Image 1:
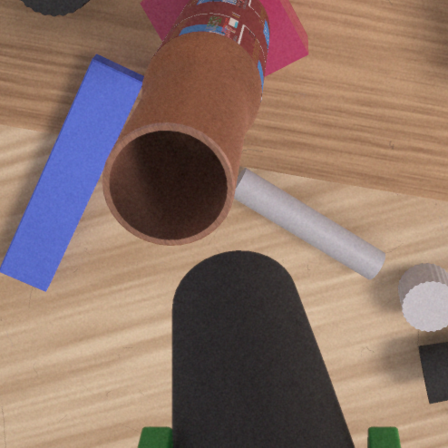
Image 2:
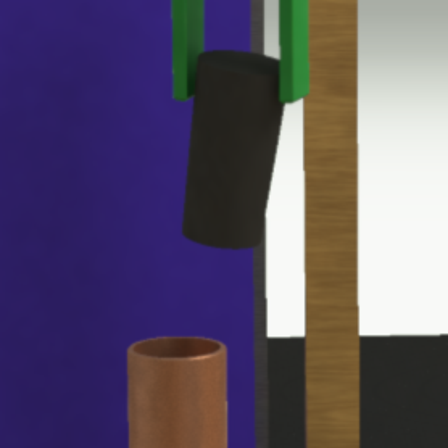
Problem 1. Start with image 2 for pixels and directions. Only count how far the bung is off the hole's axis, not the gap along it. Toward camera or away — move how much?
11.7 mm away from the camera.

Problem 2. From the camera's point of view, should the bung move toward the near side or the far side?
Toward the far side.

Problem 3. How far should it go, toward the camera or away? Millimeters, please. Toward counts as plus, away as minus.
-11.7 mm

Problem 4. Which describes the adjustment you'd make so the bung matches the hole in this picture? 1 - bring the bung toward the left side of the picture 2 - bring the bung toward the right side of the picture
1

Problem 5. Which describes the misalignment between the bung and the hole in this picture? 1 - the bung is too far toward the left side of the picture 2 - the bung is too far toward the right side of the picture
2

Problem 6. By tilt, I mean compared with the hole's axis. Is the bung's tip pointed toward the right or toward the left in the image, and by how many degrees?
Toward the left, 8°

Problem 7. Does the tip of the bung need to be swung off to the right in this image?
Yes.

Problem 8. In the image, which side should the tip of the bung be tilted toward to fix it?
Right

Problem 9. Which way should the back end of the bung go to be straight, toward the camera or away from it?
Away from the camera, by 7°.

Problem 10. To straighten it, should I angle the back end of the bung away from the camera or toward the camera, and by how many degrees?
Away from the camera, 7 degrees

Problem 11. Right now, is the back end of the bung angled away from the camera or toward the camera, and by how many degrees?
Toward the camera, 7 degrees
